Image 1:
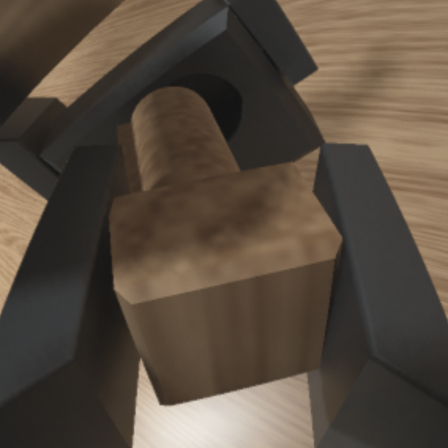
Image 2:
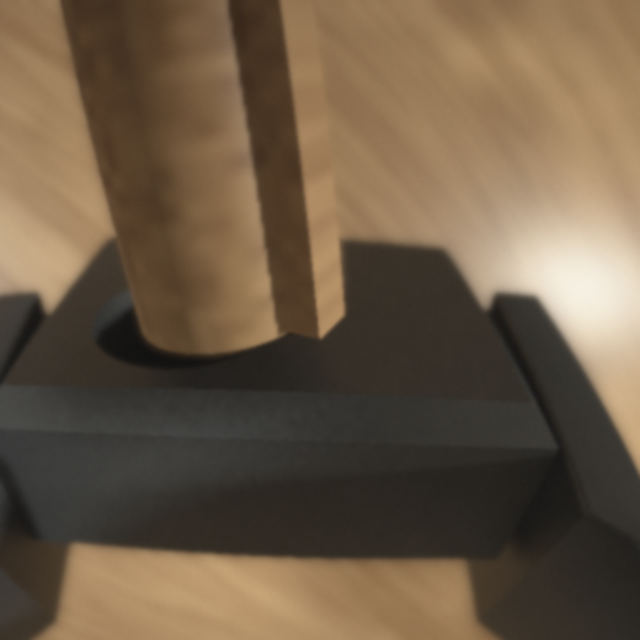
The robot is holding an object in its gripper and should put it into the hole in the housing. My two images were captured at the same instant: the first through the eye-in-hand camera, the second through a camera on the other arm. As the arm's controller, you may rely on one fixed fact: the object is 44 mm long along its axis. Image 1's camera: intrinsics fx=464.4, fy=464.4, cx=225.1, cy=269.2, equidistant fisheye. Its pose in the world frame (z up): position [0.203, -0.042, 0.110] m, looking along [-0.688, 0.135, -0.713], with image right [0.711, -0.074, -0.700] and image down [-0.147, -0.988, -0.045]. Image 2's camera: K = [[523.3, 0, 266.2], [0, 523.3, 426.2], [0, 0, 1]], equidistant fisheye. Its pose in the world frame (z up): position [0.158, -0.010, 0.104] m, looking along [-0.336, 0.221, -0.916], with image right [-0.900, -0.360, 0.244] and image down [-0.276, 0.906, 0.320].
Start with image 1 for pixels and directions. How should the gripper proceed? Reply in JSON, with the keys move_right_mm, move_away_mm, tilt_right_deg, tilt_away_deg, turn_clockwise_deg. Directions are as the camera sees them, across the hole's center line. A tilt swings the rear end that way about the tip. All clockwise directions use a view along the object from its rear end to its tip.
{"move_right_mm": 4.7, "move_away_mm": -0.3, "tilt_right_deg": -8, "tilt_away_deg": 3, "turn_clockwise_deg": -31}
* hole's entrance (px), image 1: (200, 114)
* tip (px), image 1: (171, 123)
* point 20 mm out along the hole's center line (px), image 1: (207, 186)
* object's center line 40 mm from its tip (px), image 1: (231, 310)
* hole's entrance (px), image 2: (183, 315)
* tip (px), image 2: (228, 305)
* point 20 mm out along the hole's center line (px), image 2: (164, 57)
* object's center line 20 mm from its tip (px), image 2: (175, 25)
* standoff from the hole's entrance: 2.3 mm
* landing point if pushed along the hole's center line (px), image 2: (229, 332)
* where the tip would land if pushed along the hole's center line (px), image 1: (171, 117)
